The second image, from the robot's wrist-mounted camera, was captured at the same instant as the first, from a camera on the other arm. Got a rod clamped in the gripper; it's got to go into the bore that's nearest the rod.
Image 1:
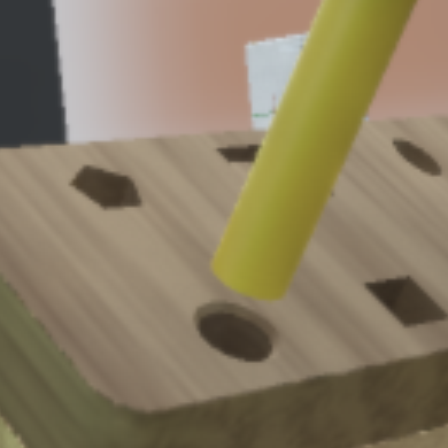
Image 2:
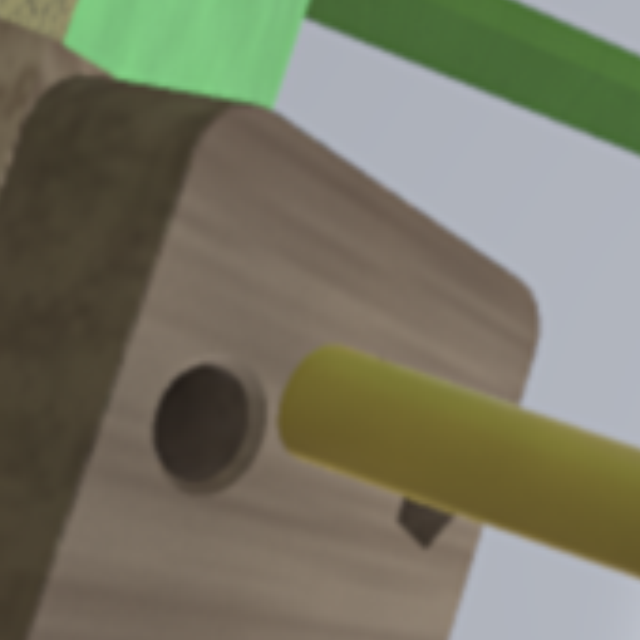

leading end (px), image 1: x=248, y=278
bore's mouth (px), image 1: x=237, y=331
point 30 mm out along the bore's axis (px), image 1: x=306, y=174
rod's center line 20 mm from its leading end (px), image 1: x=298, y=163
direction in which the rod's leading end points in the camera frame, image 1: [-0.35, 0.83, 0.43]
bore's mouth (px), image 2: x=212, y=425
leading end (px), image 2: x=321, y=402
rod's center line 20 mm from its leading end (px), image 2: x=500, y=464
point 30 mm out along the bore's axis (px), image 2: x=471, y=486
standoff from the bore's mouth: 12.5 mm
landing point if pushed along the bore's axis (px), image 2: x=215, y=378
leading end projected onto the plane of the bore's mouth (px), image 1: x=221, y=341
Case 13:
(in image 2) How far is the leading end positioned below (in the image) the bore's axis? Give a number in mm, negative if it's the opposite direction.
-4.7
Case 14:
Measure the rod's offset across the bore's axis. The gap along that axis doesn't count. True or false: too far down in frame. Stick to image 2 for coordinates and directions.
False
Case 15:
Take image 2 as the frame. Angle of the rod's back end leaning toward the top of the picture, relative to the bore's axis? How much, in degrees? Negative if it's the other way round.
-6
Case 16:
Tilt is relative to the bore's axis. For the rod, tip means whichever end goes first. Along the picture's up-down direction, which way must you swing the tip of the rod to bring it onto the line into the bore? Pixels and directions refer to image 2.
Downward
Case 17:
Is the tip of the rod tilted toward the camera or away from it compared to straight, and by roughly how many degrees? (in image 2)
Toward the camera, 4°
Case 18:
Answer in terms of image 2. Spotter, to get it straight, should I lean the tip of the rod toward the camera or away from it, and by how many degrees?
Away from the camera, 4°
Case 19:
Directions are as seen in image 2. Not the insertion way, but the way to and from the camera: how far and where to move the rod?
1.2 mm farther from the camera
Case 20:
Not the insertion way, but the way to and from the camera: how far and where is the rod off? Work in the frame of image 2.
1.2 mm too close to the camera
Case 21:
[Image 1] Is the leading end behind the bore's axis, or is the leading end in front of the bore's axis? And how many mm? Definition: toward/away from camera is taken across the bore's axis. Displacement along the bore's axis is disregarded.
4.6 mm in front
